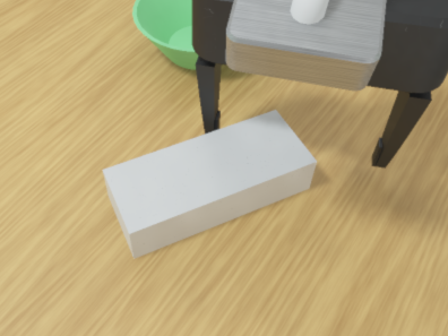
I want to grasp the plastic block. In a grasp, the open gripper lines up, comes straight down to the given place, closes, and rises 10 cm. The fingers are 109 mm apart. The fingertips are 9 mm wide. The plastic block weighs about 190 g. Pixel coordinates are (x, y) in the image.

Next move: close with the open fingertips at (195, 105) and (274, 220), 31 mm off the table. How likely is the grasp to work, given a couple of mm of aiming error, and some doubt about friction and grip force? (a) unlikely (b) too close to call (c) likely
b
